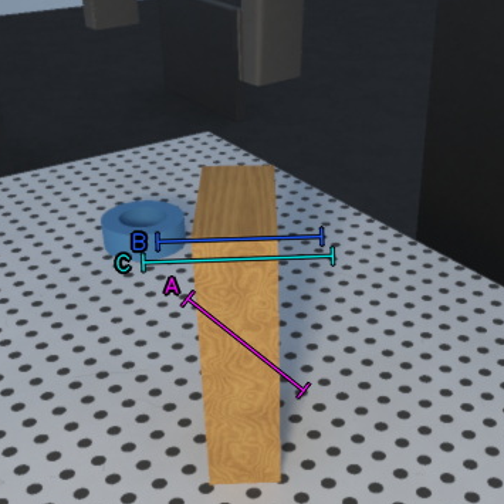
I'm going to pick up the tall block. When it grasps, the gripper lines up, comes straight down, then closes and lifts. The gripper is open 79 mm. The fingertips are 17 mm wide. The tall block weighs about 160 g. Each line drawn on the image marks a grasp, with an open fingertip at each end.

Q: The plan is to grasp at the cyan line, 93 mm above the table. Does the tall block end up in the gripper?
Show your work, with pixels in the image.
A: Open fingertips: (143, 262) and (332, 255)
Way in: clear.
The fingers overlap it by 28 mm from their tips.
Width at the pads: 31 mm
Once gripped, the pads press on it head-on.
Weight: about 160 g
Center of mass: (241, 325), 1 mm horizontally from the middle of where it's gripped
The pads can hold that.
Answer: Yes
